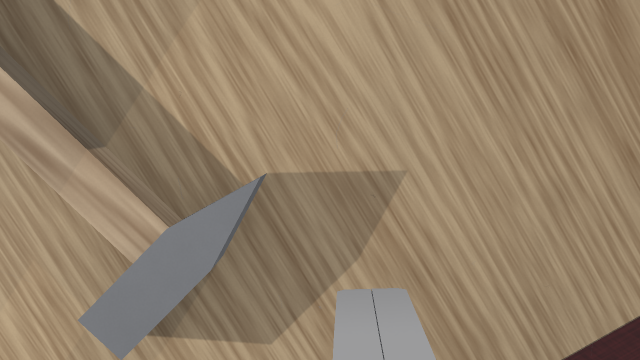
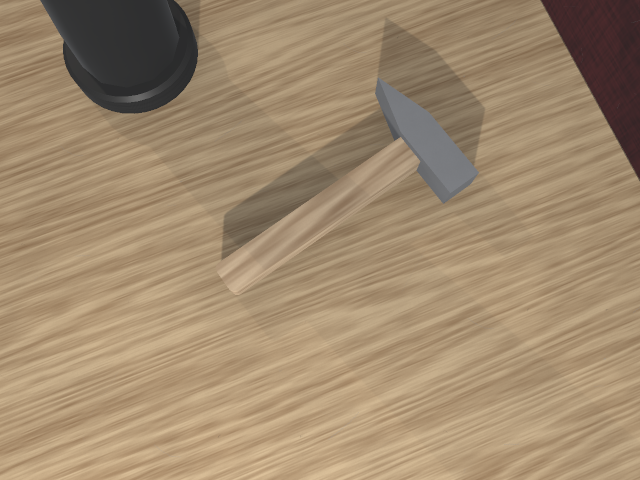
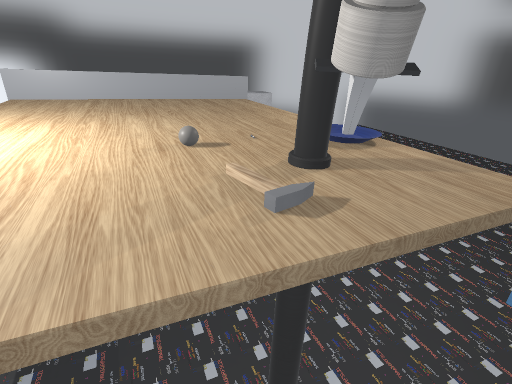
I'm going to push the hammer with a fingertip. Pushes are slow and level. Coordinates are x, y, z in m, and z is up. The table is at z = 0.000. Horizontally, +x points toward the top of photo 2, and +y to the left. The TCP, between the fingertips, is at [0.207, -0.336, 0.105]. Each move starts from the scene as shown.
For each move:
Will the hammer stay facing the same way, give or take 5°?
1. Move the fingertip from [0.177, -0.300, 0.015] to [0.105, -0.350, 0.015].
No.
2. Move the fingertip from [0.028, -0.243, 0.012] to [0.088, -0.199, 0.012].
No.
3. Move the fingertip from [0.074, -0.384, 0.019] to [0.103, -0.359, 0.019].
Yes.
